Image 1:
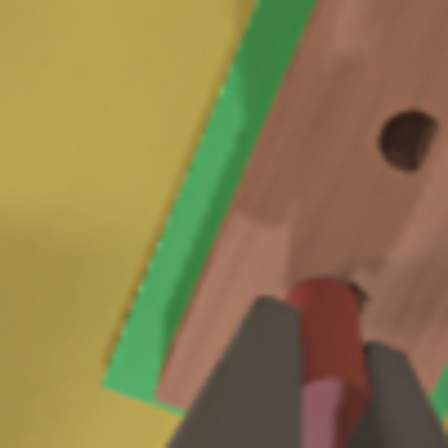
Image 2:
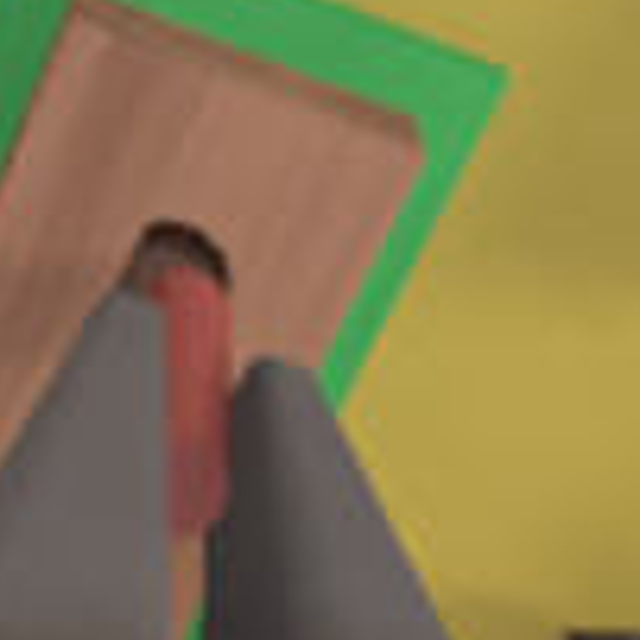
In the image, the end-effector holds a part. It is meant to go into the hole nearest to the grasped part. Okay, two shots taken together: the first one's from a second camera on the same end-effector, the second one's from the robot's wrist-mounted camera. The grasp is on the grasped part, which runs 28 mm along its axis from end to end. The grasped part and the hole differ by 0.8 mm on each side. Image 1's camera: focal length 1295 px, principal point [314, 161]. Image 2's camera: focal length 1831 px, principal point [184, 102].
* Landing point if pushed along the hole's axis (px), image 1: [320, 302]
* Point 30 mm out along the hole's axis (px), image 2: [160, 443]
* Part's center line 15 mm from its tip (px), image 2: [169, 400]
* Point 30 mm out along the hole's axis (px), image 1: [331, 433]
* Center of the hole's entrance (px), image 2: [164, 281]
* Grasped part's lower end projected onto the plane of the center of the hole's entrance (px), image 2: [175, 301]
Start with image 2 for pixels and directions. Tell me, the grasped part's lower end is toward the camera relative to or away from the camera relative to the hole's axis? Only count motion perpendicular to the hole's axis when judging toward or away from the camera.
Away
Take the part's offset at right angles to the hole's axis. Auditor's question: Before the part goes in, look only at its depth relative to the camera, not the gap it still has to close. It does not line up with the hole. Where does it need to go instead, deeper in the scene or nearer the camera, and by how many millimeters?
Nearer the camera, 2.3 mm
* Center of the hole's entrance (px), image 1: [328, 316]
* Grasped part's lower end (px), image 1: [321, 314]
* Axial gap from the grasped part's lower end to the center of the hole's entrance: 3.5 mm
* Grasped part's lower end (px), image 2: [175, 318]
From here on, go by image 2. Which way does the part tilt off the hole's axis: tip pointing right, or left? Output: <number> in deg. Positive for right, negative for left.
2
